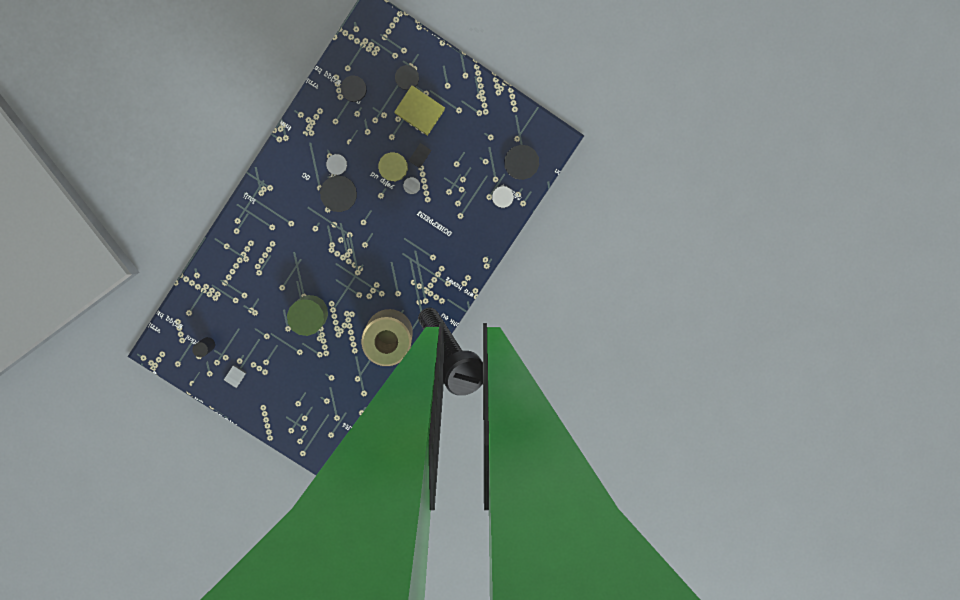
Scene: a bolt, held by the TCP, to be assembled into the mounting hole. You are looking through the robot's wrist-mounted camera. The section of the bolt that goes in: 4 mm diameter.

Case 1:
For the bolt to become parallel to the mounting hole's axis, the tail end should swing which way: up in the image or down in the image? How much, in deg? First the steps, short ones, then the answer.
Tip at [427, 316]
20 mm back along its center line: [464, 374]
If it were straight, that would be at [427, 330]
The difference has a component of 46.1 px down in the image
At about 5.85 px/mm, that's 46.1 / 5.85 = 7.9 mm
Its tail end leans asin(7.9 / 20) = 23° that way, so its tip points up in the image
Answer: up, 23°
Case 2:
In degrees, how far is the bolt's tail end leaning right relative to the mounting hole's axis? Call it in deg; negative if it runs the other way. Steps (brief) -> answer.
Tip at [427, 316]
20 mm back along its center line: [464, 374]
If it were straight, that would be at [427, 330]
The difference has a component of 37.2 px right
At about 5.92 px/mm, that's 37.2 / 5.92 = 6.3 mm
Its tail end leans asin(6.3 / 20) = 18° that way, so its tip points left
Answer: +18
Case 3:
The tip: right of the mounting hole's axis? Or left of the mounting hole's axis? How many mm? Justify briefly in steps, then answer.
Tip at [427, 316], mounting hole at [386, 342]
Gap along the axis ≈ 9.3 mm
Pushed straight in, it lands at [428, 310]
Its miss has a component of 42.1 px right
Scale that way ≈ 5.13 px/mm
Offset = 42.1 / 5.13 = 8.2 mm
Answer: right, 8.2 mm
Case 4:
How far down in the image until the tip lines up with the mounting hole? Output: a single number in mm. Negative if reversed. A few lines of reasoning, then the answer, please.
Tip at [427, 316], mounting hole at [386, 342]
Gap along the axis ≈ 9.3 mm
Pushed straight in, it lands at [428, 310]
Its miss has a component of 31.4 px up in the image
Scale that way ≈ 5.08 px/mm
Offset = 31.4 / 5.08 = 6.2 mm
Answer: +6.2
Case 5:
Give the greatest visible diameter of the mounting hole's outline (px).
24 px
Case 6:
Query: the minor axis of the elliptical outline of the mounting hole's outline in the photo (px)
23 px
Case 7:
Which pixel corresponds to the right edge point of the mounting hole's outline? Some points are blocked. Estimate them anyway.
[398, 341]
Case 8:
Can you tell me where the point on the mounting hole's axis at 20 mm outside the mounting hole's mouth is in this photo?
[381, 358]
